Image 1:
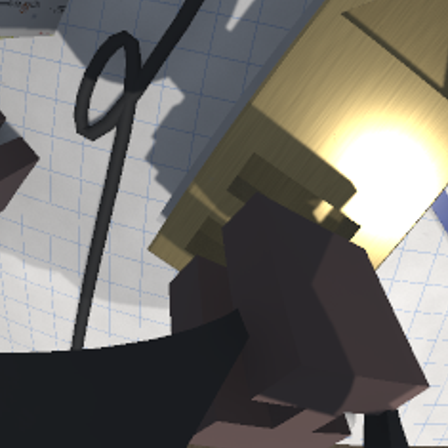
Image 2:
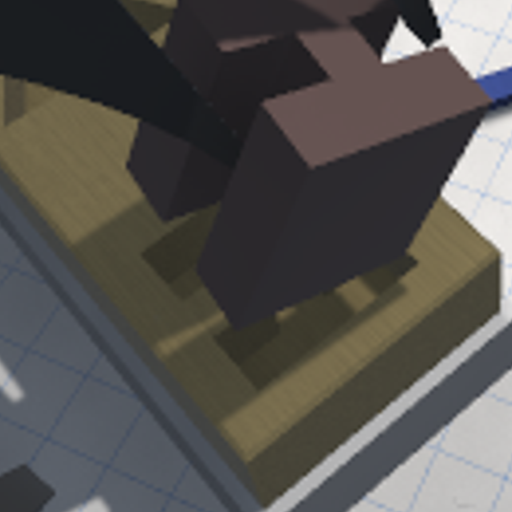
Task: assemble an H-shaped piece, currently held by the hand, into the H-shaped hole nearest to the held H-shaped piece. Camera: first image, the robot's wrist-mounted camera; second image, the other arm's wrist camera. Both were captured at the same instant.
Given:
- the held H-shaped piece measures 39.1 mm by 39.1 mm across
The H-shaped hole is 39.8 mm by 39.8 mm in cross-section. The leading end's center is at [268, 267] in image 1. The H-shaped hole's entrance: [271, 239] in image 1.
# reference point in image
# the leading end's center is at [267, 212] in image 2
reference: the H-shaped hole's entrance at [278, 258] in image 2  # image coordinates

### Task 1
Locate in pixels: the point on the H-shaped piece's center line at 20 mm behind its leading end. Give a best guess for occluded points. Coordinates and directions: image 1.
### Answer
[283, 328]

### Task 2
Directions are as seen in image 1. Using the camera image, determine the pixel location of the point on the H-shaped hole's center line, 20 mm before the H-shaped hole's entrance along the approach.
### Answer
[267, 272]

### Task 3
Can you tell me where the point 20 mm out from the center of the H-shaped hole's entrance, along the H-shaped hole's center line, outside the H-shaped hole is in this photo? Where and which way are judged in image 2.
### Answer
[265, 205]

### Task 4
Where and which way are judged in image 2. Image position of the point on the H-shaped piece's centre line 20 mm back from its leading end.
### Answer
[297, 145]

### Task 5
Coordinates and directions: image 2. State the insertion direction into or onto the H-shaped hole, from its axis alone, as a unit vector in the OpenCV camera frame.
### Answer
[0.02, 0.61, 0.79]

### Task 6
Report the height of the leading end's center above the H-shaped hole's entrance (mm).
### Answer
17.6

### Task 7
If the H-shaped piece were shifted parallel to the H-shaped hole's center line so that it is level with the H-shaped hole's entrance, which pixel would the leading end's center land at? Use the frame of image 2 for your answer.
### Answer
[278, 258]

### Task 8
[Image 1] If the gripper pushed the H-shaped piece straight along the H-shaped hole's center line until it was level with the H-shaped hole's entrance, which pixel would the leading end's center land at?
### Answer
[271, 239]

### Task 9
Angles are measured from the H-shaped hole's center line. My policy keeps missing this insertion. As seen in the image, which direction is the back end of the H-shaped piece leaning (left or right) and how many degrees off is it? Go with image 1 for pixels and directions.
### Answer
Right, 14.8 degrees

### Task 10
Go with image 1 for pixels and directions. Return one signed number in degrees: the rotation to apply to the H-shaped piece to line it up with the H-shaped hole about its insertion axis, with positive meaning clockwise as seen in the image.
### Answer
-4.2

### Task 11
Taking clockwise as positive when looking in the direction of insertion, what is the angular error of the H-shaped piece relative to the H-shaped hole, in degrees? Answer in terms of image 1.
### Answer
4.2°

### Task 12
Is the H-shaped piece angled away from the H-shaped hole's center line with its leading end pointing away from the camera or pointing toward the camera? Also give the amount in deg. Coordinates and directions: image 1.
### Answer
18.4° toward

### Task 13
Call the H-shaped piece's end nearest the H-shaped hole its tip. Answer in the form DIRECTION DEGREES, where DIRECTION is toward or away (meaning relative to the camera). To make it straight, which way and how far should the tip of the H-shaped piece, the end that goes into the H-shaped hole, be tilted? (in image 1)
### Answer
away 18.4
